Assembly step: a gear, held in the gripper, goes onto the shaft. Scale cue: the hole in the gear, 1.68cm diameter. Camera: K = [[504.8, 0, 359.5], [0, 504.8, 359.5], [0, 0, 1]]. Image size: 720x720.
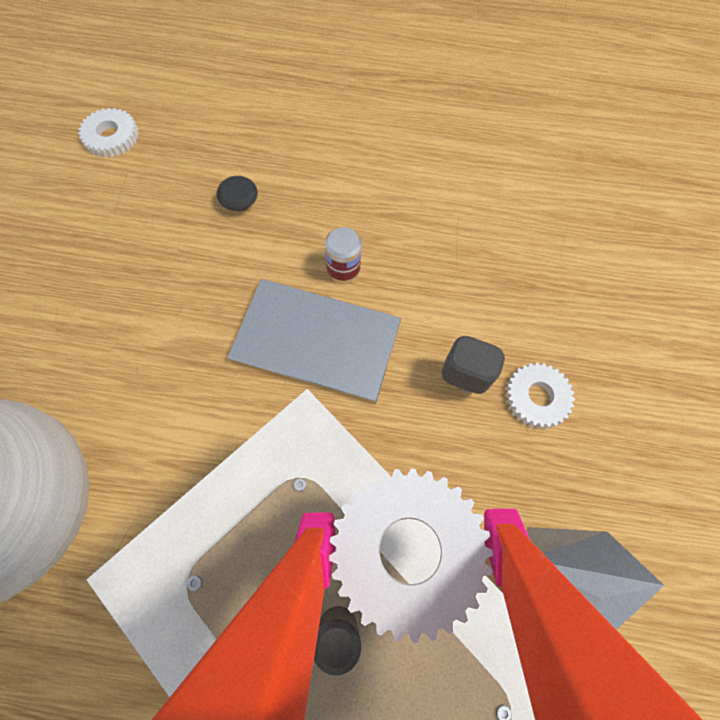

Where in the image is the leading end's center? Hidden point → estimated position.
(409, 550)
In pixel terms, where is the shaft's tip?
(336, 648)
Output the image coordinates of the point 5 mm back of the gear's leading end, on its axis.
(409, 550)
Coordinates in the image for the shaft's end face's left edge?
(318, 648)
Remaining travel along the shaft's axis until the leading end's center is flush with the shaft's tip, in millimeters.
Unclear when looking along the axis: probably 0 to 13 mm. A look from the side would settle it.
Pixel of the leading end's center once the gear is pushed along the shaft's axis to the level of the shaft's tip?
(407, 551)
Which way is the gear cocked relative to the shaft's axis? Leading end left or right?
Right
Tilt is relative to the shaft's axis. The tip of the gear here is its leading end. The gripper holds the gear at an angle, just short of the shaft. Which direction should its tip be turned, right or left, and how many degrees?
Left, 7 degrees
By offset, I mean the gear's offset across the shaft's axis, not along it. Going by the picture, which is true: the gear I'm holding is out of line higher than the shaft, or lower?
higher
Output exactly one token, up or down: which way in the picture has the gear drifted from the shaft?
up
